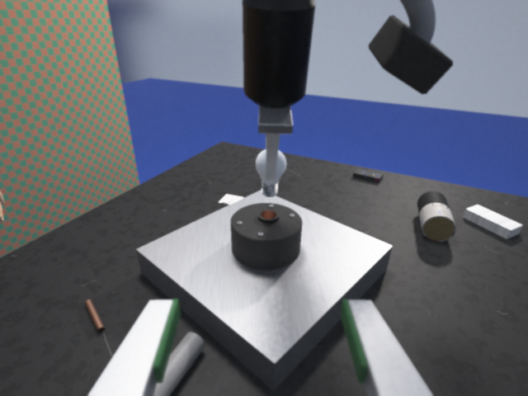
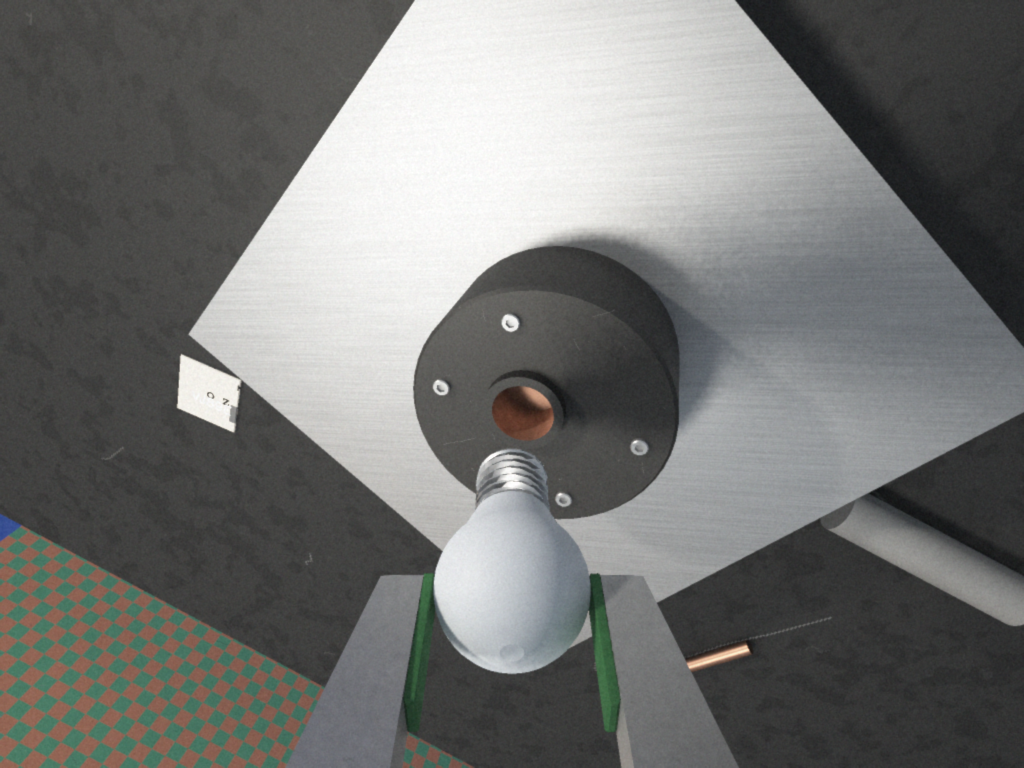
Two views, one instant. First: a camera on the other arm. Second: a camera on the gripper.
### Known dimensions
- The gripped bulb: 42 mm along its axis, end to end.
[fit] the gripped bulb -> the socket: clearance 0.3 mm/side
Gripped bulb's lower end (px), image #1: (269, 192)
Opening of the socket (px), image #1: (268, 214)
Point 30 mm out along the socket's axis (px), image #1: (269, 184)
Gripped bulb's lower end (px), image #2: (512, 475)
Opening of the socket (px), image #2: (522, 413)
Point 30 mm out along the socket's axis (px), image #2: (488, 494)
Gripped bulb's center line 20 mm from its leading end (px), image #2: (512, 545)
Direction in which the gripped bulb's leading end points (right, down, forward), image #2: [0.00, -0.47, 0.88]
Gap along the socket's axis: 24 mm
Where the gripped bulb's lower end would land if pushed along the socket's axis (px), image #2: (535, 413)
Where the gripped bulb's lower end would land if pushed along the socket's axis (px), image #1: (269, 216)
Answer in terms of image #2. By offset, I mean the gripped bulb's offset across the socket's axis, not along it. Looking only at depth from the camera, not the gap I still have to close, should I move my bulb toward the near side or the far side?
Toward the far side.
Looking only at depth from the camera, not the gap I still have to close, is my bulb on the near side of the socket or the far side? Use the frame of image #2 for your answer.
It's on the near side.
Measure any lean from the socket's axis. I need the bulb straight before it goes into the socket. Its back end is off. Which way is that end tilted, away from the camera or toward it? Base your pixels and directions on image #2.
Toward the camera.
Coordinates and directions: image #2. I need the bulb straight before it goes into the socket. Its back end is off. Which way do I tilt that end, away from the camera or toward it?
Away from the camera.
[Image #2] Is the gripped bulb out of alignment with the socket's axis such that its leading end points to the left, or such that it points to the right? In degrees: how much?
Left, 12°
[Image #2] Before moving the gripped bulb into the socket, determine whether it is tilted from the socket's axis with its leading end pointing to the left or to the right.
Left
